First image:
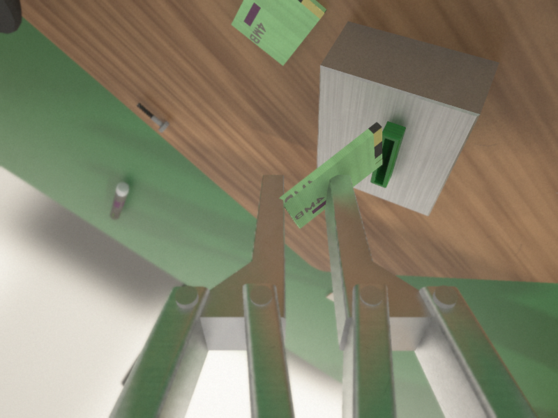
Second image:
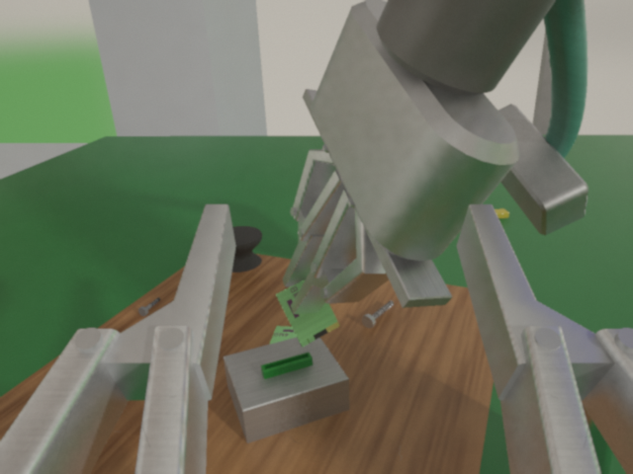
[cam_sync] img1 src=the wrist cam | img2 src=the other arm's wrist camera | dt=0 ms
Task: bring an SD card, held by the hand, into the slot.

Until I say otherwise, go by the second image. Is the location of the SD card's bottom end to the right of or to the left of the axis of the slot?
right

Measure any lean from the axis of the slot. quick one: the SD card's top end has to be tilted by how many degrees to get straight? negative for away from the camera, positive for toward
+23.7°

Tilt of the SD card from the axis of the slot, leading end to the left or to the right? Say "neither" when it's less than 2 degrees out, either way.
right

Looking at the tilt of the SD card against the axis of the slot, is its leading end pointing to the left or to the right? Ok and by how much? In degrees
22.5 degrees right

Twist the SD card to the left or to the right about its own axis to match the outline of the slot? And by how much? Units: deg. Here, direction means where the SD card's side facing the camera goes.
0.0 degrees

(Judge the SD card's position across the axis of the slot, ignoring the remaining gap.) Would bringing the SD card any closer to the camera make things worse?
No

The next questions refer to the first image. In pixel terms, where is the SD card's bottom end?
(380, 144)

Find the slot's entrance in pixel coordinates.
(383, 163)

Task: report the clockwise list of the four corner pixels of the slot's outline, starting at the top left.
(384, 138), (394, 141), (382, 185), (374, 182)

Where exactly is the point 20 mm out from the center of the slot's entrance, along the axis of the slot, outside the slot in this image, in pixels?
(360, 211)

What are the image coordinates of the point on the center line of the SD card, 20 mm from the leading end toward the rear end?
(323, 188)

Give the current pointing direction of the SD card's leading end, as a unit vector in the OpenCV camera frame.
[0.79, -0.62, 0.01]

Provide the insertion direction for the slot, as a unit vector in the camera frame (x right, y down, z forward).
[0.45, -0.79, 0.42]

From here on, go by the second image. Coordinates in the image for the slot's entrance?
(286, 361)

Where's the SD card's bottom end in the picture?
(321, 336)

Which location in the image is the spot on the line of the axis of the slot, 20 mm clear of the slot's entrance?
(284, 330)

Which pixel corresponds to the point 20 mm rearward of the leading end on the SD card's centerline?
(304, 303)

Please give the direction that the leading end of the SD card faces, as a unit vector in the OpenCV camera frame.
[0.44, 0.90, 0.02]

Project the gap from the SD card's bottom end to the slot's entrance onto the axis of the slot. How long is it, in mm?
9.4 mm

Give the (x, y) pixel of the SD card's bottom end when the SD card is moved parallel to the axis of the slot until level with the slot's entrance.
(321, 350)

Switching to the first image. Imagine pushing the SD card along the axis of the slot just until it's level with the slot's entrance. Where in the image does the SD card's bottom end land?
(391, 120)
